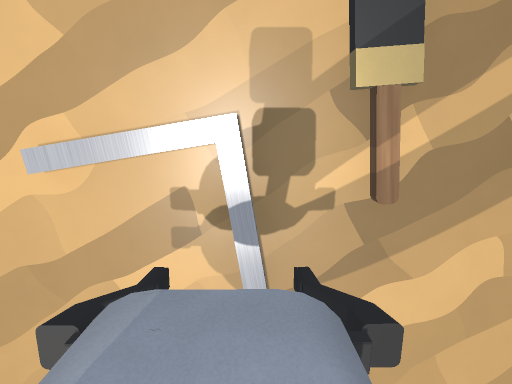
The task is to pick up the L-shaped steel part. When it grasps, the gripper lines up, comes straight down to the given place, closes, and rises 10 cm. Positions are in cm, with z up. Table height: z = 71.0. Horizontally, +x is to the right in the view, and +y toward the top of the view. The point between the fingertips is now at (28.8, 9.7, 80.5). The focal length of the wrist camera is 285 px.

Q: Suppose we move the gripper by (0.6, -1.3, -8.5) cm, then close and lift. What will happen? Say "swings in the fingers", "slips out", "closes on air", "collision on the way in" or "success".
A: swings in the fingers

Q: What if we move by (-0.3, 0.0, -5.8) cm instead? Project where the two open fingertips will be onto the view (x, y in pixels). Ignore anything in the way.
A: (189, 237) and (278, 237)

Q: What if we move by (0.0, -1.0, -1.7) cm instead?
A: (178, 279) and (289, 279)

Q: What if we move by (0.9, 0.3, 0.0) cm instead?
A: (186, 271) and (311, 271)

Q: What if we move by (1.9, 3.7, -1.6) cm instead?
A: (208, 198) and (325, 199)
